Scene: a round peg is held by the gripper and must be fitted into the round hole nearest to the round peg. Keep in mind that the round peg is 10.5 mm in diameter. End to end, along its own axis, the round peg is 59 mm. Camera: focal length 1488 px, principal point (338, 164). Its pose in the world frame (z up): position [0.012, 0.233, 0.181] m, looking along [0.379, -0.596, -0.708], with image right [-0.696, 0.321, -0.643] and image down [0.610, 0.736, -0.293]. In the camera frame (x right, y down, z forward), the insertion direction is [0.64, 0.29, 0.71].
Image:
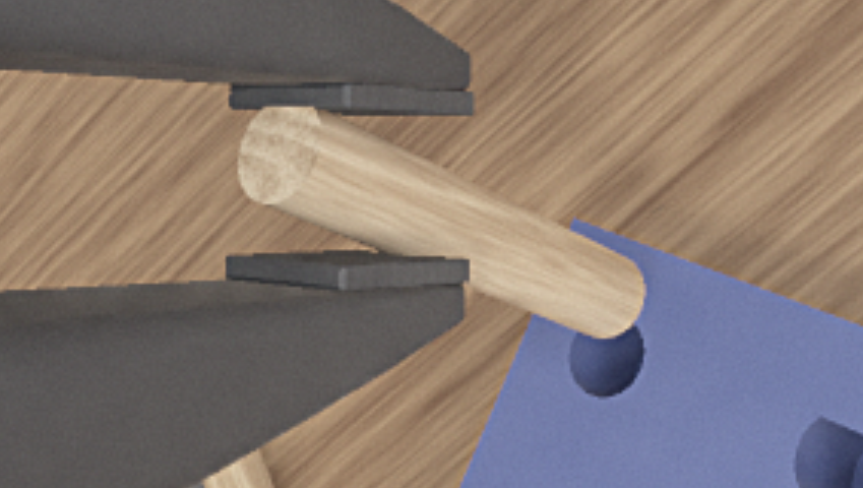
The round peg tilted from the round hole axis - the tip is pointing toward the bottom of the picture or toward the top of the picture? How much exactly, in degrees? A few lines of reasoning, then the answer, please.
Tip at (606, 295)
50 mm back along its center line: (342, 178)
If it were straight, that would be at (341, 177)
The difference has a component of 0.3 px toward the bottom of the picture
At about 10.25 px/mm, that's 0.3 / 10.25 = 0.0 mm
Its rear end leans asin(0.0 / 50) = 0° that way
So: 0 degrees
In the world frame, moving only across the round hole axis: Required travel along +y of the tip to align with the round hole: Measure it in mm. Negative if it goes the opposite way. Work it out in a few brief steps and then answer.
Move toward the bottom of the picture ≈ 6.8 mm, along [0.82, 0.57, 0.00]
Move to the far side ≈ 2.5 mm, along [0.57, -0.82, 0.00]
y: 6.8 × 0.57 + 2.5 × -0.82 = 1.8 mm
So: 1.8
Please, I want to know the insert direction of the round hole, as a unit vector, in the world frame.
[0.00, 0.00, -1.00]
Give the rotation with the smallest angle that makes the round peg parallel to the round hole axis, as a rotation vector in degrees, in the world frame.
[0, 0, 0]
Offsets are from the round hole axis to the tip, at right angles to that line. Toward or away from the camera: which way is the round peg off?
Toward the camera
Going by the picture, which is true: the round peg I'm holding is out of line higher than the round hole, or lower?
higher
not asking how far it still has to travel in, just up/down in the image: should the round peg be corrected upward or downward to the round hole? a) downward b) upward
a
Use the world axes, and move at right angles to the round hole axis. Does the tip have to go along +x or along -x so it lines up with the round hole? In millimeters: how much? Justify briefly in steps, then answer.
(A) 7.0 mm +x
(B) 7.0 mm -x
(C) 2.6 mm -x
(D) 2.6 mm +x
Move toward the bottom of the picture ≈ 6.8 mm, along [0.82, 0.57, 0.00]
Move to the far side ≈ 2.5 mm, along [0.57, -0.82, 0.00]
x: 6.8 × 0.82 + 2.5 × 0.57 = 7.0 mm
So: A
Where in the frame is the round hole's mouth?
(606, 354)
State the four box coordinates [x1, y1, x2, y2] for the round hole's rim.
[569, 312, 644, 397]
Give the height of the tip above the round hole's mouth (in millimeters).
8.7 mm
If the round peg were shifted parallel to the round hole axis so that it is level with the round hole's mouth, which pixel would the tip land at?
(642, 311)
